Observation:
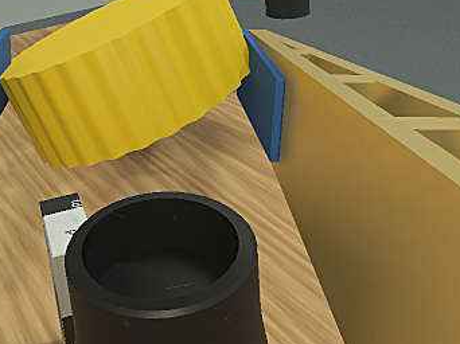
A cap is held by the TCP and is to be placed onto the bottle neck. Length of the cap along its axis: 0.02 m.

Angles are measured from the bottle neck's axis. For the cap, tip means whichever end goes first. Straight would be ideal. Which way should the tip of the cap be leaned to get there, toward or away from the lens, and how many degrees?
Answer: Away from the lens, 4.1°
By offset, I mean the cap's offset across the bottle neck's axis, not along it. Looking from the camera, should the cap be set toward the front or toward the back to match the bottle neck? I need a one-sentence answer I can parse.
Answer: It should be set toward the front.
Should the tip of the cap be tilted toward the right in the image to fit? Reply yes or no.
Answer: no
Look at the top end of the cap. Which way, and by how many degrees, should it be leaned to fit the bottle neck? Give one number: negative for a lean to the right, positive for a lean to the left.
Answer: -19.2°
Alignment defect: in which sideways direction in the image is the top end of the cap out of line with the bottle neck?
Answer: Left
